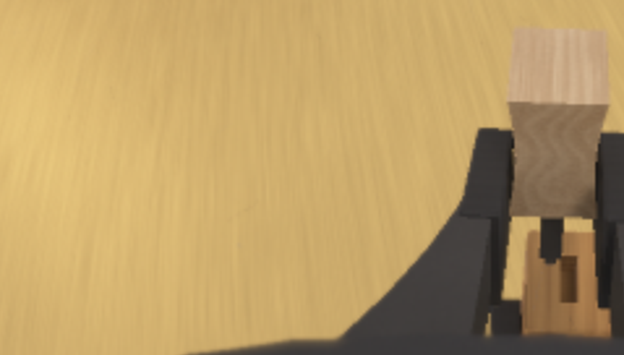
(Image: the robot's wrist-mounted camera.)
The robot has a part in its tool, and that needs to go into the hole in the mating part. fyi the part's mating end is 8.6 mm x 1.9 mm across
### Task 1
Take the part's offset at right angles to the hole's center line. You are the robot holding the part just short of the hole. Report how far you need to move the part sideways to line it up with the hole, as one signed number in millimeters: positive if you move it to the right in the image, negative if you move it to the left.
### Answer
+4 mm

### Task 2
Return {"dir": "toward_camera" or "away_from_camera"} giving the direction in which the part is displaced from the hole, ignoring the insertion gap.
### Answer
{"dir": "away_from_camera"}

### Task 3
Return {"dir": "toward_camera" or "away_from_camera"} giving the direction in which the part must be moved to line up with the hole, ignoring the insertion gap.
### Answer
{"dir": "toward_camera"}

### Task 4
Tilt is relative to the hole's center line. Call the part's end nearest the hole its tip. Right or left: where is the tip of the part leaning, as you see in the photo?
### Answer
right

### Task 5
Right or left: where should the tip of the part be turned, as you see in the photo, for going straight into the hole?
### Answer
left

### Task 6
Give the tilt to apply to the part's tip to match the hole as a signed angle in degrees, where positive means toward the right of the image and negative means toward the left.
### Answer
-2°
